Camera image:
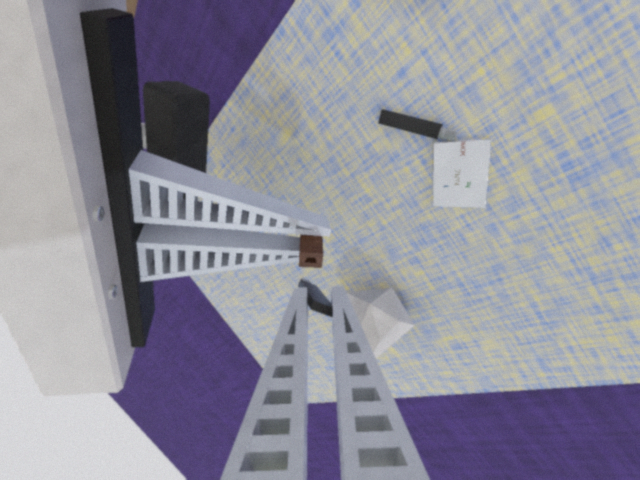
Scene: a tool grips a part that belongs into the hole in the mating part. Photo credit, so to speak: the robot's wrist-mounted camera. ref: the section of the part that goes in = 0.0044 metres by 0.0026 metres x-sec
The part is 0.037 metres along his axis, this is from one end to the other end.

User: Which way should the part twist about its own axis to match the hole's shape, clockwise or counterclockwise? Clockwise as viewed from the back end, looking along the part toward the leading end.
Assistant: counterclockwise
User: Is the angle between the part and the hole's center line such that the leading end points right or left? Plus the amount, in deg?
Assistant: left, 9°
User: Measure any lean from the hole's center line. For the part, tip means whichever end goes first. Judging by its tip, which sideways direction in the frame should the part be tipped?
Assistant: Right
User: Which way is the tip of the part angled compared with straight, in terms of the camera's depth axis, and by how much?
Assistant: Away from the camera, 34°
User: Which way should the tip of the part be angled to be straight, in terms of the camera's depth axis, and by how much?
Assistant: Toward the camera, 34°
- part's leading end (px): [304, 281]
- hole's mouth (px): [310, 260]
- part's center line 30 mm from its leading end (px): [318, 302]
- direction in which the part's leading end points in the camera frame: [-0.19, -0.08, 0.98]
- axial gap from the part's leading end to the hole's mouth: 12.7 mm
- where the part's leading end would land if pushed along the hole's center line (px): [305, 260]
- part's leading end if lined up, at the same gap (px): [310, 281]
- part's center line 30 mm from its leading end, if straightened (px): [302, 350]
